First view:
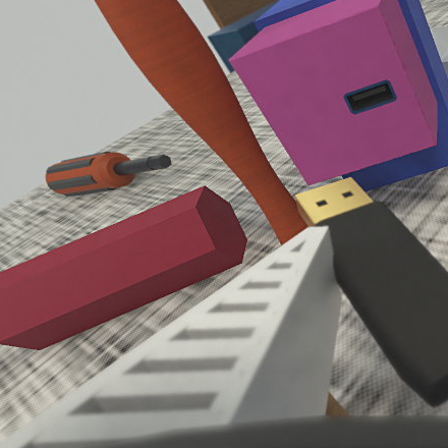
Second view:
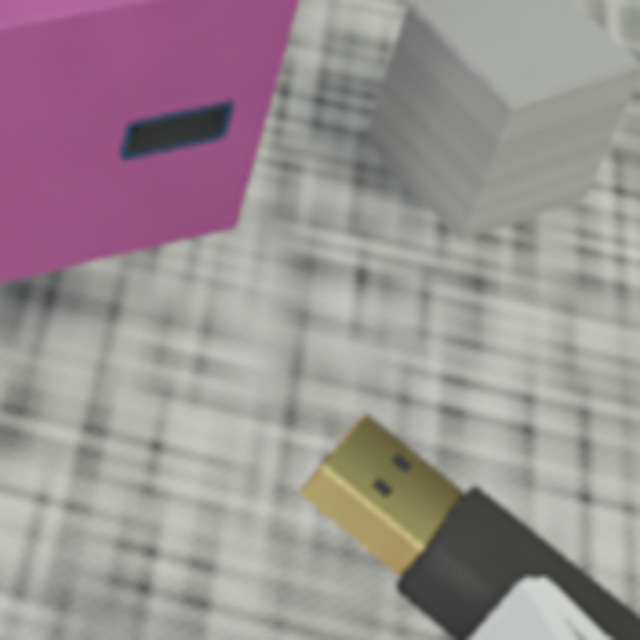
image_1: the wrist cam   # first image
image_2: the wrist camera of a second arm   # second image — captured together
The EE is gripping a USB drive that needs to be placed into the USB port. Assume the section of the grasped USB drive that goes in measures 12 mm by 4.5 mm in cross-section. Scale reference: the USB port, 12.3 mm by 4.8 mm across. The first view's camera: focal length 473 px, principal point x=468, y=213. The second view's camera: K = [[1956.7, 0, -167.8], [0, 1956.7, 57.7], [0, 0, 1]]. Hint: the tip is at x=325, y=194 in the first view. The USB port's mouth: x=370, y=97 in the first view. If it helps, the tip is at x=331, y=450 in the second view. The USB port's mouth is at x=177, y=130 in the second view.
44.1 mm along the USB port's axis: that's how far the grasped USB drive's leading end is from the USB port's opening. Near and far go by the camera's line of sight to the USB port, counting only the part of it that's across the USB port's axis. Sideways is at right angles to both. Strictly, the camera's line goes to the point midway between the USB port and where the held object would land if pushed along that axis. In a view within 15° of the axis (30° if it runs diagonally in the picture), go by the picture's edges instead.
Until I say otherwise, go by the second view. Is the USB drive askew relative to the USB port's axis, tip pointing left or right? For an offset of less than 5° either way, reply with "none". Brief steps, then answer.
Tip at x=331, y=450
10 mm back along its center line: x=416, y=520
If it were straight, that would be at x=385, y=533
The difference has a component of 33.6 px right
At about 10.58 px/mm, that's 33.6 / 10.58 = 3.2 mm
Its tail end leans asin(3.2 / 10) = 19° that way, so its tip points left
Final answer: Left
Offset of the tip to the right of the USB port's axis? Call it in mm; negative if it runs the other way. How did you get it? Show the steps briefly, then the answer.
Tip at x=331, y=450, USB port at x=177, y=130
Gap along the axis ≈ 44.1 mm
Pushed straight in, it lands at x=136, y=146
Its miss has a component of 42.5 px left
Scale that way ≈ 8.87 px/mm
Offset = 42.5 / 8.87 = 4.8 mm
Final answer: -4.8
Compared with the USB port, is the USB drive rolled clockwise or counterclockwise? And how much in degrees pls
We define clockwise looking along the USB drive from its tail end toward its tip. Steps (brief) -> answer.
Across its tip, its midline runs from x=320, y=465 to x=343, y=436
Matched to the USB port, that would run from x=323, y=461 to x=340, y=440
So it's rolled about 19° clockwise
Final answer: 19° clockwise
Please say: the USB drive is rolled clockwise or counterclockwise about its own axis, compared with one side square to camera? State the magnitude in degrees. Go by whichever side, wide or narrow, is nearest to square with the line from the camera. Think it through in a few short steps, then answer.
Across its tip, its midline runs from x=320, y=465 to x=343, y=436
Square to the camera, that would run from x=317, y=468 to x=346, y=432
So it's rolled about 35° counterclockwise
Final answer: 35° counterclockwise
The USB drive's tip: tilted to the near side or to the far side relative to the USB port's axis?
Near side
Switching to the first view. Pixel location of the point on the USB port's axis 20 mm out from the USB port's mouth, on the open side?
x=360, y=129
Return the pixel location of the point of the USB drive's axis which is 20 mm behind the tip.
x=368, y=248
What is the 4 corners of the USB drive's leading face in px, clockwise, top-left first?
x=294, y=194, x=351, y=176, x=354, y=193, x=298, y=212
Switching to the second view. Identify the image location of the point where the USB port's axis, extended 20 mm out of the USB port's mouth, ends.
x=261, y=256
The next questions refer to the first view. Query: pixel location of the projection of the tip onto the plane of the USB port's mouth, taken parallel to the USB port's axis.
x=356, y=106
